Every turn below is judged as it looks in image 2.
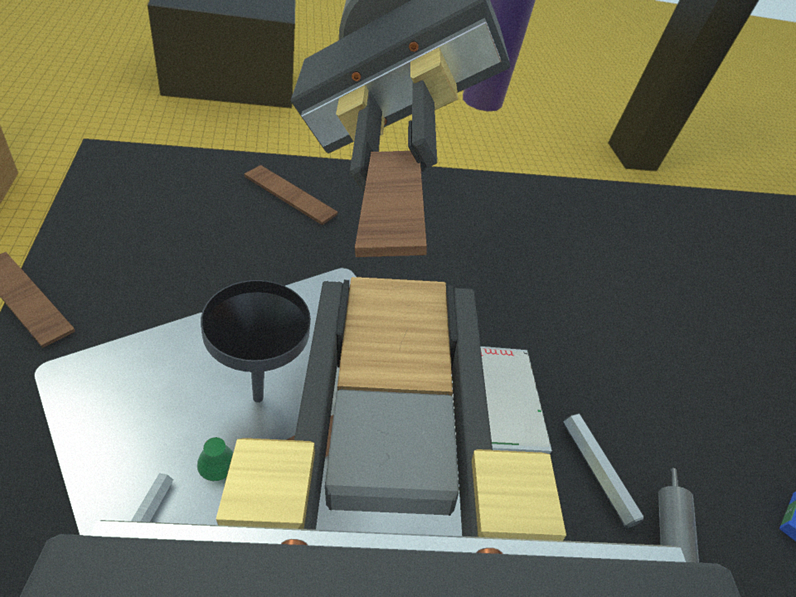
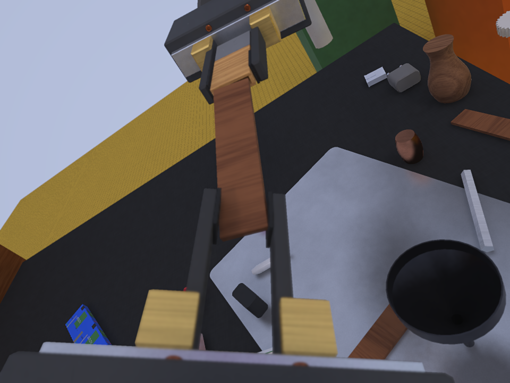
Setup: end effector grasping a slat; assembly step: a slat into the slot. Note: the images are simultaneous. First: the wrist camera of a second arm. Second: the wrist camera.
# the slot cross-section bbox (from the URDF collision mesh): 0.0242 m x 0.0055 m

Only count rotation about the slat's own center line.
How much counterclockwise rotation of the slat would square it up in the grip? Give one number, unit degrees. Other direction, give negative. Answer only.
-24
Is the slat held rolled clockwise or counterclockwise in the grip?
Counterclockwise
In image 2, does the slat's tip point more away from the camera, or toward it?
Away
